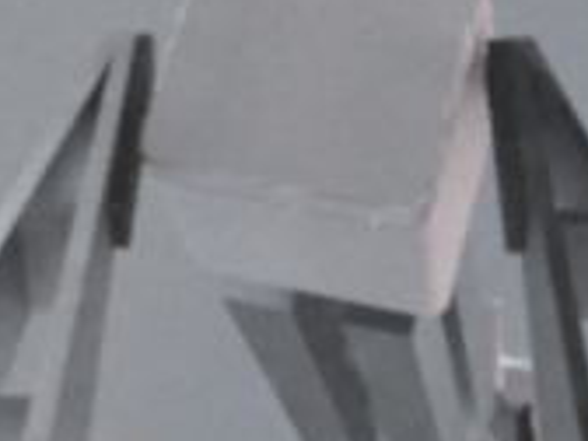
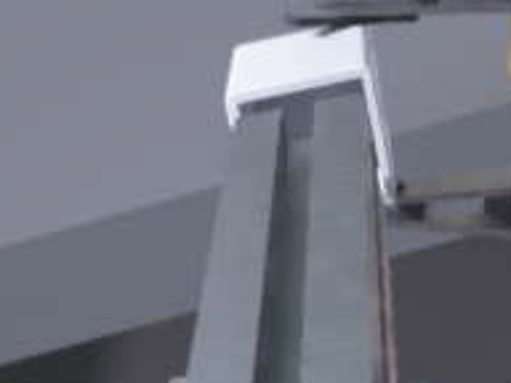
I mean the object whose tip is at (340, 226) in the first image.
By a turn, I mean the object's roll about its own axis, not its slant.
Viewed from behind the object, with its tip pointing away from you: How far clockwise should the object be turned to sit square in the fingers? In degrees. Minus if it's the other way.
14
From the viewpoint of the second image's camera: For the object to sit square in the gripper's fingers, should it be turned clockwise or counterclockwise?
clockwise
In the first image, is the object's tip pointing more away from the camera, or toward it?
toward
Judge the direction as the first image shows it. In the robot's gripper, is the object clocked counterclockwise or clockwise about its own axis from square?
clockwise
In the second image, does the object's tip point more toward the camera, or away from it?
away
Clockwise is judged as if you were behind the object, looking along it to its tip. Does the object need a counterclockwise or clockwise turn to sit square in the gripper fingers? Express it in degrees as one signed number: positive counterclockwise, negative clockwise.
-14
